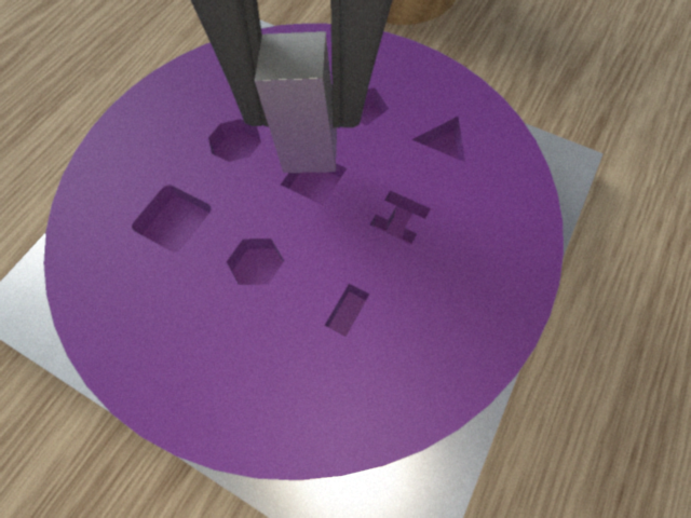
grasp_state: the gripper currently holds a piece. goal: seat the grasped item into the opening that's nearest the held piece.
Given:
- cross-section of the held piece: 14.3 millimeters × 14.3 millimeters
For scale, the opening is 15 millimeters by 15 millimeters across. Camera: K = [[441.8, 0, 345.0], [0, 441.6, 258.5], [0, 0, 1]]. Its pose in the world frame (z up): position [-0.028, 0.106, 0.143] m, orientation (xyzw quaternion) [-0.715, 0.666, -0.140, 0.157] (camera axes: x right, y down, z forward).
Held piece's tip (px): (310, 151)
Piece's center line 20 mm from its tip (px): (299, 96)
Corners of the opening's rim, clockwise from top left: (305, 149), (347, 168), (322, 205), (279, 184)
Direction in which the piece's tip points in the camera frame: [0.06, 0.44, 0.90]
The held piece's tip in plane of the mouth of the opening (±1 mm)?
No
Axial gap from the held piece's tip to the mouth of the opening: 12 mm
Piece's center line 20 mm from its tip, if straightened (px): (303, 98)
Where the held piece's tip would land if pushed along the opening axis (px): (313, 176)
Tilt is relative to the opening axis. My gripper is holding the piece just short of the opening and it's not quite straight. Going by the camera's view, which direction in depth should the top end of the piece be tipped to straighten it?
Toward the camera
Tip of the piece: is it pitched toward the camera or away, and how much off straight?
Toward, 2.2°
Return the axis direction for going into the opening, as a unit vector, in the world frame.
[0.00, 0.00, -1.00]
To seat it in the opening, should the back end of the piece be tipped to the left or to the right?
right
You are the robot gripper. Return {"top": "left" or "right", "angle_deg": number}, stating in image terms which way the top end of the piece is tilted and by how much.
{"top": "left", "angle_deg": 2.9}
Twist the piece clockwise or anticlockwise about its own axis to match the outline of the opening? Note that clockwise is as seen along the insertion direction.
Clockwise
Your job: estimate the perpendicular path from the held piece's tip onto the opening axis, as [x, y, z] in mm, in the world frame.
[0.0, 0.0, 0.0]
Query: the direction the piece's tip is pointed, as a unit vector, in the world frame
[-0.03, -0.06, -1.00]
